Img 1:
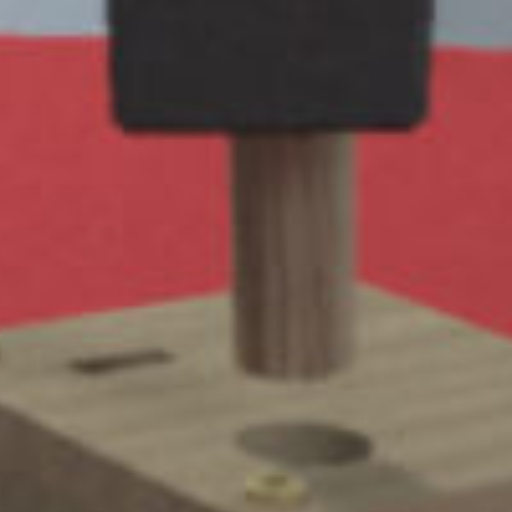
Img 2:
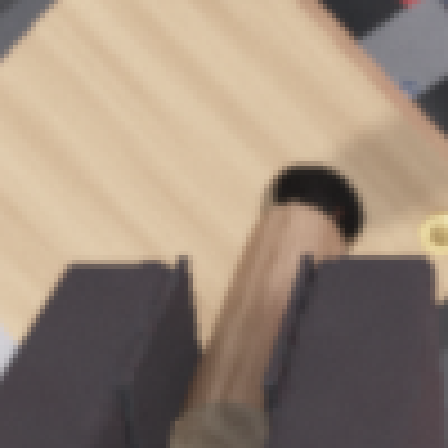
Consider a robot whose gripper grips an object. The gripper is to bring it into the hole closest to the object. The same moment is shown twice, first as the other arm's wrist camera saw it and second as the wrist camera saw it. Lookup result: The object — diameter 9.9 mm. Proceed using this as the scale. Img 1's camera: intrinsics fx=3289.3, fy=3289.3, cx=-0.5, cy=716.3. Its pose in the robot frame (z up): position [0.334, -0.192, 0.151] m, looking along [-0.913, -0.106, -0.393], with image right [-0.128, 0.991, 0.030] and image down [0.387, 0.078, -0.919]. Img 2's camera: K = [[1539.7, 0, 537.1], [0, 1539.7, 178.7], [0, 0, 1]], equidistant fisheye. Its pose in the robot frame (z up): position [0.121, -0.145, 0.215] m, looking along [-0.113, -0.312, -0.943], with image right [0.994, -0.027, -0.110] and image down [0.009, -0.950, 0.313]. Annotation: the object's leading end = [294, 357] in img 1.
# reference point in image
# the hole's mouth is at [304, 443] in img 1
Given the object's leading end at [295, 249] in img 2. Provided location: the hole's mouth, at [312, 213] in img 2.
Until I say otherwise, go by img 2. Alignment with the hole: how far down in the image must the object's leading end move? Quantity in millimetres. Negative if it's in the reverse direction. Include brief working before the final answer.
Tip at [295, 249], hole at [312, 213]
Gap along the axis ≈ 7.1 mm
Pushed straight in, it lands at [312, 225]
Its miss has a component of 11.5 px down in the image
Scale that way ≈ 8.96 px/mm
Offset = 11.5 / 8.96 = 1.3 mm
Final answer: -1.3
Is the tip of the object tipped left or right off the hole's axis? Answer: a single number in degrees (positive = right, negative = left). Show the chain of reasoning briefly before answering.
Tip at [295, 249]
30 mm back along its center line: [247, 399]
If it were straight, that would be at [205, 376]
The difference has a component of 39.7 px right
At about 11.37 px/mm, that's 39.7 / 11.37 = 3.5 mm
Its rear end leans asin(3.5 / 30) = 7° that way, so its tip points left
Final answer: -7
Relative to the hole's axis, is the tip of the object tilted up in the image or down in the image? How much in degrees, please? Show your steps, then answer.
Tip at [295, 249]
30 mm back along its center line: [247, 399]
If it were straight, that would be at [205, 376]
The difference has a component of 22.0 px down in the image
At about 10.77 px/mm, that's 22.0 / 10.77 = 2.0 mm
Its rear end leans asin(2.0 / 30) = 4° that way, so its tip points up in the image
Final answer: 4 deg up
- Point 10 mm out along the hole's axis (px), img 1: [313, 324]
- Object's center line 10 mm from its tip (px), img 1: [293, 239]
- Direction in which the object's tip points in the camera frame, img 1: [0.06, 0.87, 0.49]
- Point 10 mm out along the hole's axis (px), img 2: [287, 247]
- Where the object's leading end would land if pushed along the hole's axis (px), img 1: [288, 442]
